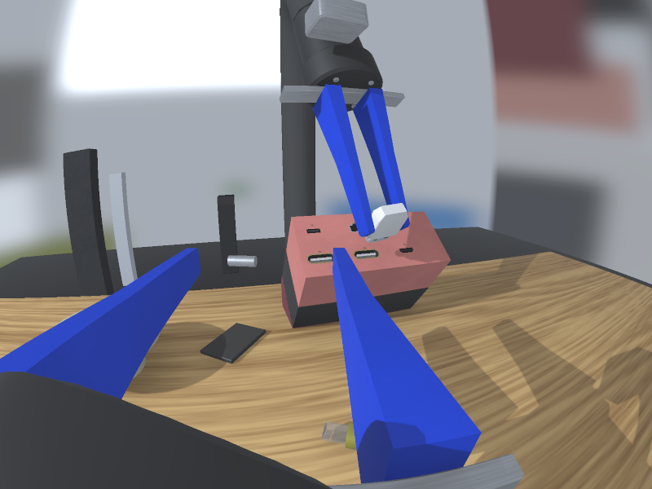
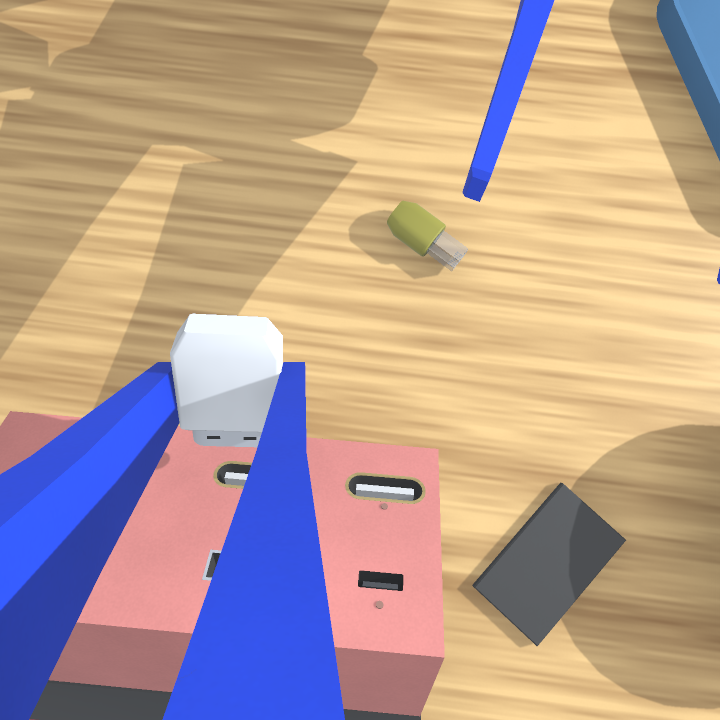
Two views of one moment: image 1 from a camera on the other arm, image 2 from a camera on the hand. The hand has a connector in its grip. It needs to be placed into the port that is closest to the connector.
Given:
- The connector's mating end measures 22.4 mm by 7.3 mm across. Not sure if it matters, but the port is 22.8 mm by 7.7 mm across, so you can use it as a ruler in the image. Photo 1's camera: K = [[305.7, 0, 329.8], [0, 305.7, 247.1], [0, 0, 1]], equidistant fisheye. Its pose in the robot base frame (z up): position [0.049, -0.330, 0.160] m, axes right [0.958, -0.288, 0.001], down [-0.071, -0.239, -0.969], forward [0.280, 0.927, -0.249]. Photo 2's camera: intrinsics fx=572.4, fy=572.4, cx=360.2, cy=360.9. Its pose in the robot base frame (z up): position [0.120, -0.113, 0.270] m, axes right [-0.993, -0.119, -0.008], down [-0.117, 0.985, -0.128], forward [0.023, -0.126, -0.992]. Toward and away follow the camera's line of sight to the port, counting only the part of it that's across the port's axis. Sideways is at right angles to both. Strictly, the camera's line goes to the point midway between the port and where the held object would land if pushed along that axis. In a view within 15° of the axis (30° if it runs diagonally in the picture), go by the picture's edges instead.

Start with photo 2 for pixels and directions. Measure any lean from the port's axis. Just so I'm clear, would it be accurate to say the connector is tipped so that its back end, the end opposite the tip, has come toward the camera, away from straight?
No
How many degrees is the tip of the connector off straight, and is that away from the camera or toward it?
6°, toward the camera
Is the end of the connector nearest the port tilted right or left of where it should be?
left
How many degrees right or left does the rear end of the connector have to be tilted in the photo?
4° left.
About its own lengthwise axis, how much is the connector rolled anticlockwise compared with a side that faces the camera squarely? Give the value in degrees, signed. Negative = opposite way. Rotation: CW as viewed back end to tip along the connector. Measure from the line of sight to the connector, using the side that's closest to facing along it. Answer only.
-9
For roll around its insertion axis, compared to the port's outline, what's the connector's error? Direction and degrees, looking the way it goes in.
Counterclockwise 7°
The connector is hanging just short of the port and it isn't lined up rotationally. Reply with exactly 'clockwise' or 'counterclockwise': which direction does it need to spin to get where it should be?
clockwise
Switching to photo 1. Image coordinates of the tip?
(377, 237)
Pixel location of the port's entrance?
(366, 254)
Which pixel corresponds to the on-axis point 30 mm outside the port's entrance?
(377, 231)
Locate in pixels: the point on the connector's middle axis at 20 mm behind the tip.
(385, 223)
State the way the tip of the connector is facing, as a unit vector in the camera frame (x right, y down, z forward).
[-0.19, 0.51, 0.84]
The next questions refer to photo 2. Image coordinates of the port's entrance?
(253, 476)
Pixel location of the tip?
(234, 437)
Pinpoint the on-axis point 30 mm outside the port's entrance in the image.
(244, 412)
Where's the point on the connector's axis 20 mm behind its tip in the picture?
(230, 383)
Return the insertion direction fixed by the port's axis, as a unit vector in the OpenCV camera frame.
[-0.05, 0.72, 0.69]
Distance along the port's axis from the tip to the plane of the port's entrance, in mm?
20 mm
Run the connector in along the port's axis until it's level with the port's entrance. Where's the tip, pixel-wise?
(241, 479)
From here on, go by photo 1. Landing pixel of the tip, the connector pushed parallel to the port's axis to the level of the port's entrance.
(369, 252)
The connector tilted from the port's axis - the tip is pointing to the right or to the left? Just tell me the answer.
Left
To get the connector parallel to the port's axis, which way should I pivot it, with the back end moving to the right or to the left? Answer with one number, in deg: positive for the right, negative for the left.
-3
